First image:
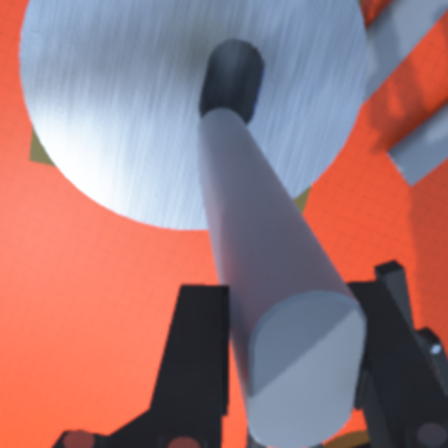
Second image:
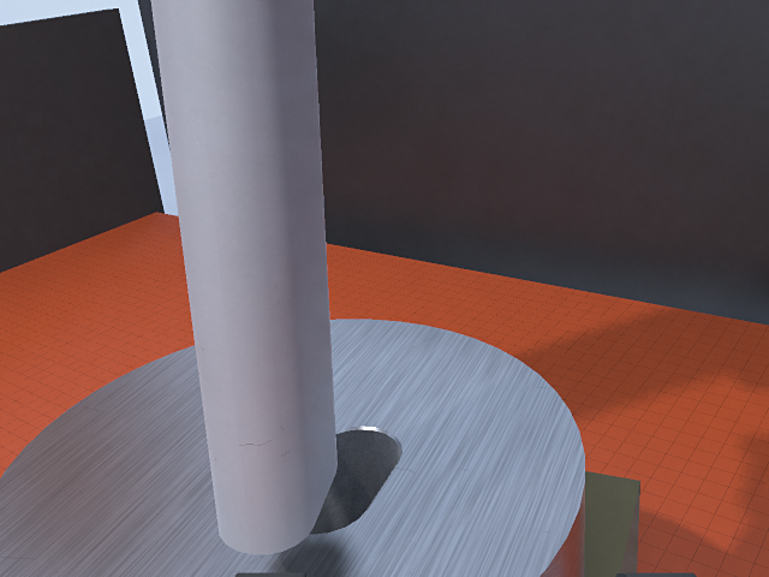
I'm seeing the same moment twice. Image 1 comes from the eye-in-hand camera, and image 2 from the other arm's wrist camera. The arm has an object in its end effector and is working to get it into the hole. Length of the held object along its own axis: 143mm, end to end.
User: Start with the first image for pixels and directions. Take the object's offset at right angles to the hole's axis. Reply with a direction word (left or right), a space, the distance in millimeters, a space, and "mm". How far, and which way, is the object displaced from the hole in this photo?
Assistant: left 5 mm
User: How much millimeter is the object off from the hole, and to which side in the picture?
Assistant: 5 mm to the left
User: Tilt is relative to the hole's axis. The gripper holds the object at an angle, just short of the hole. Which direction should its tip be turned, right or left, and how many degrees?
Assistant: Right, 4 degrees
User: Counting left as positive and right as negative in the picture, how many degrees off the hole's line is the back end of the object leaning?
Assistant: -4°
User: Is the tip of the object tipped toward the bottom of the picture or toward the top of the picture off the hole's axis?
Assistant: down
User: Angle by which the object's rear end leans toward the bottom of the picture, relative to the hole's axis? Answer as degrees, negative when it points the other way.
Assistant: -2
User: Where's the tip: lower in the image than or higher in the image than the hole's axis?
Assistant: lower
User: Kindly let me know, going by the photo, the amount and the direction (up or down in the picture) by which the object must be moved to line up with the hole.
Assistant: Up, 26 mm
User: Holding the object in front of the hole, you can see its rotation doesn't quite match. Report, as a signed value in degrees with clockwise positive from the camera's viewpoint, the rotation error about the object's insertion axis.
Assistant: -13 degrees
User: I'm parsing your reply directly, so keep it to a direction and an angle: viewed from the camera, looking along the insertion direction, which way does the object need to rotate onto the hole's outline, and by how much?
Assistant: clockwise 13°
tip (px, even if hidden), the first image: (221, 152)
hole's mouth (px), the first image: (231, 87)
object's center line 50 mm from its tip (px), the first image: (236, 195)
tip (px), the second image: (281, 496)
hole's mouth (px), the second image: (338, 475)
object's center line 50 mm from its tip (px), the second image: (263, 290)
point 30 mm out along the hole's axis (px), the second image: (323, 374)
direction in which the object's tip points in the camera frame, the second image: [0.02, 0.92, 0.39]
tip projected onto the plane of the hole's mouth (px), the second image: (290, 544)
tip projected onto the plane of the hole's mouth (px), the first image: (220, 142)
